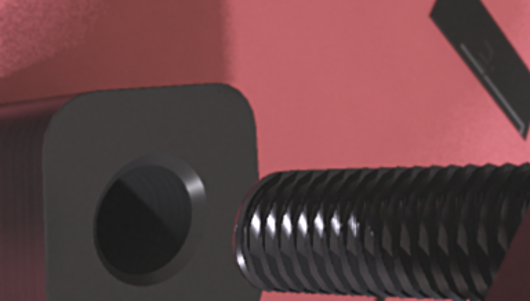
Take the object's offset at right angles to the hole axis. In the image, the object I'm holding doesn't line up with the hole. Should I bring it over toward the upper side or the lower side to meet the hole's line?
upper

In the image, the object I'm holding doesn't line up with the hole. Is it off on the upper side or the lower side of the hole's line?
lower

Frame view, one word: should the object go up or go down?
up

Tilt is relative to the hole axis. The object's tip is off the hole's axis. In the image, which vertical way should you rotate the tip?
Down

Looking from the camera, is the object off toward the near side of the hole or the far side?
Near side

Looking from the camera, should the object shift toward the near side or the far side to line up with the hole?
Far side
